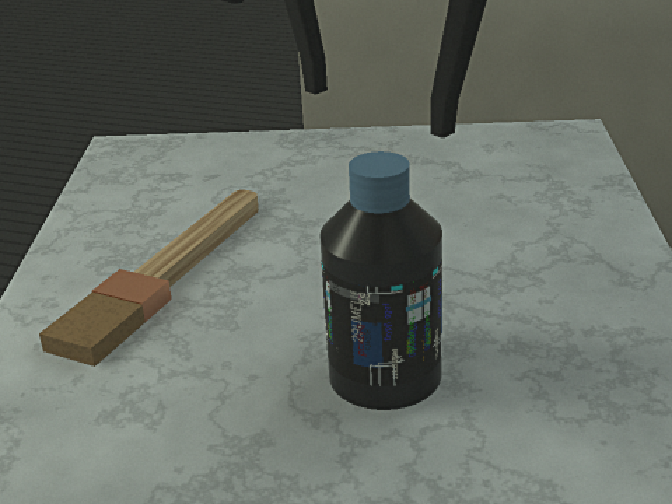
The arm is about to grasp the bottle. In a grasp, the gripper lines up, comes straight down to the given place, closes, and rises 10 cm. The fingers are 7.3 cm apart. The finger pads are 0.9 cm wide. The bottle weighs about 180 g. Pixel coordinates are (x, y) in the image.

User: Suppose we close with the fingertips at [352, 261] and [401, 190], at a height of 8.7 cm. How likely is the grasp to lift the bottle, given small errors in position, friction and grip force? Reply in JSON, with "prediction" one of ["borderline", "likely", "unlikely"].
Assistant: {"prediction": "likely"}
